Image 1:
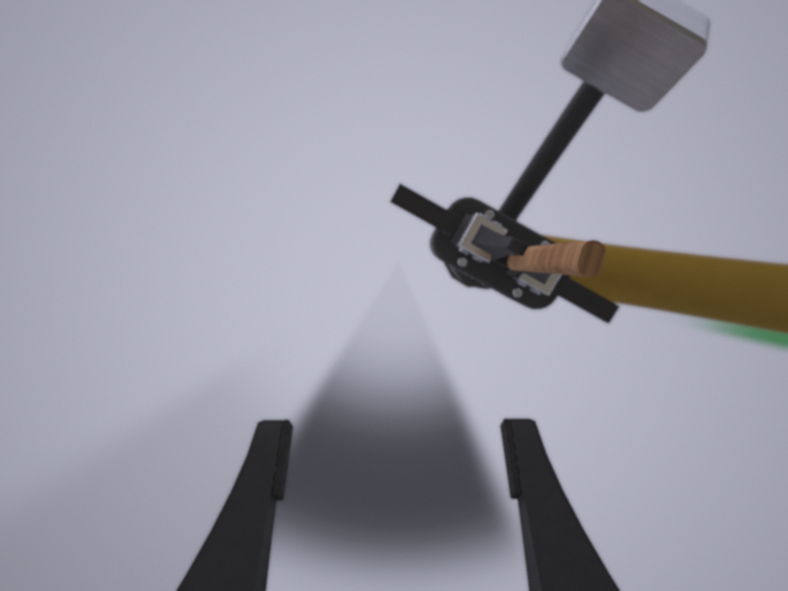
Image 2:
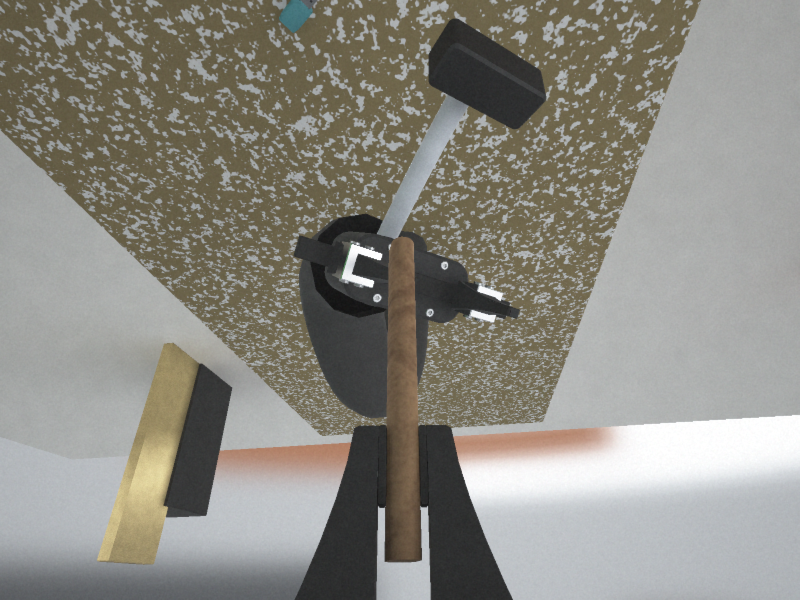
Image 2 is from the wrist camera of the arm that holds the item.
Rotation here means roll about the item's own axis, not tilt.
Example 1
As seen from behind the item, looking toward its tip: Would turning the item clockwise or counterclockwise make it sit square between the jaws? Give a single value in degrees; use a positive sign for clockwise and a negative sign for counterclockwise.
-14
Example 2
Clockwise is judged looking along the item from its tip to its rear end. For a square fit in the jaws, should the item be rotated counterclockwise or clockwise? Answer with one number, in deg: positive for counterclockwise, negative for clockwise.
-14
